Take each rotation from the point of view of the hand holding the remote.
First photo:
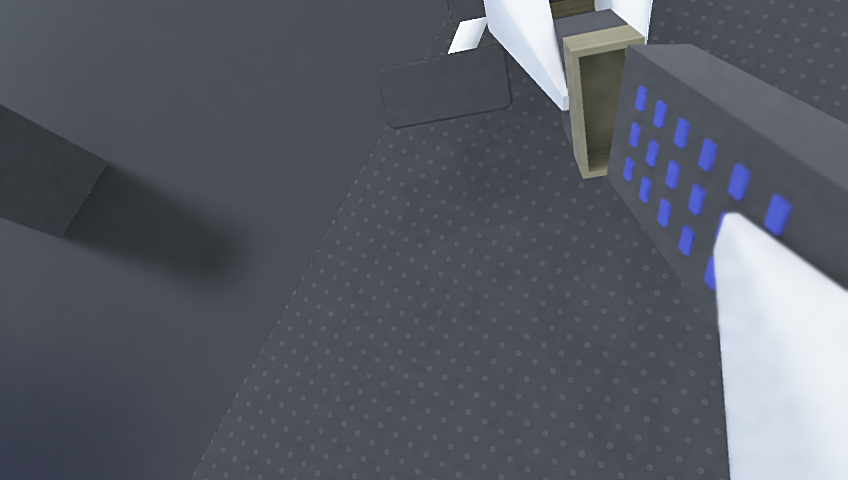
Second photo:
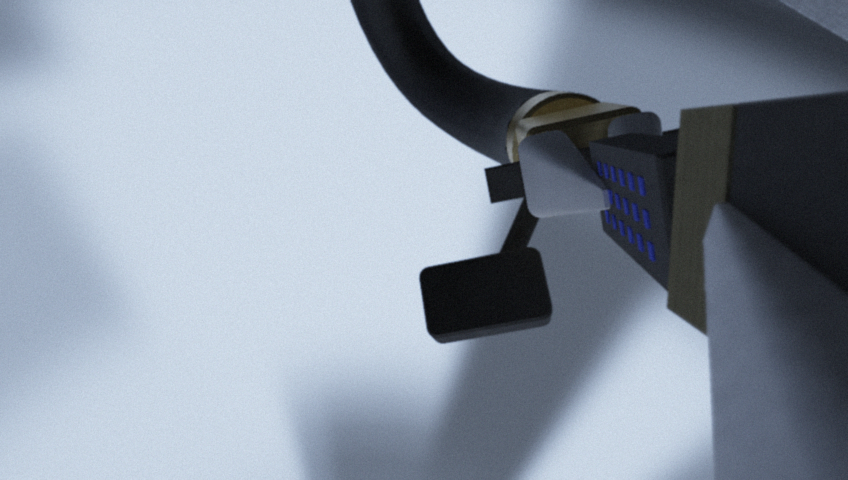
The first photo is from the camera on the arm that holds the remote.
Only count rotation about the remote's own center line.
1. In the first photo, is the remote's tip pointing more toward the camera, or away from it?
Away
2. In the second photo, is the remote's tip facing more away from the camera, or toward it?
Toward
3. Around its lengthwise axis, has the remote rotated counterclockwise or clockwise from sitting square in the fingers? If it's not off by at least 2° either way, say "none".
none
